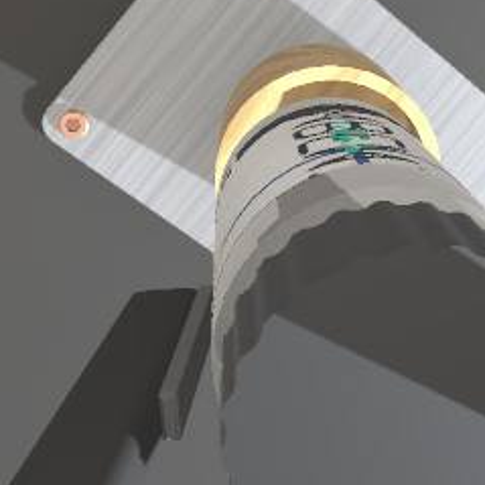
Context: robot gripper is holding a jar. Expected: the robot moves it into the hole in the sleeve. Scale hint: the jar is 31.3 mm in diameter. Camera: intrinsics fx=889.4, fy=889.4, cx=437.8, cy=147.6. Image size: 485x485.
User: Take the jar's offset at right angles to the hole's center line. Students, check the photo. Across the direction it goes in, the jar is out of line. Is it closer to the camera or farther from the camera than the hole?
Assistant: Closer

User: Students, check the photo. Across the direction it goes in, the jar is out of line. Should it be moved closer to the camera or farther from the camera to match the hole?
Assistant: Farther

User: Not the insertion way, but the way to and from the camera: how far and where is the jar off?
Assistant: 3.3 mm too close to the camera

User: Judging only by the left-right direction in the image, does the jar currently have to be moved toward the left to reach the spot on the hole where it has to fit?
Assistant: No

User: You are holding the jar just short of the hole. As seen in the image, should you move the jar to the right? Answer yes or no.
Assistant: Yes

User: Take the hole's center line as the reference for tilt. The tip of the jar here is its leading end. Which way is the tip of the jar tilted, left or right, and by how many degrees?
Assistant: Left, 2 degrees
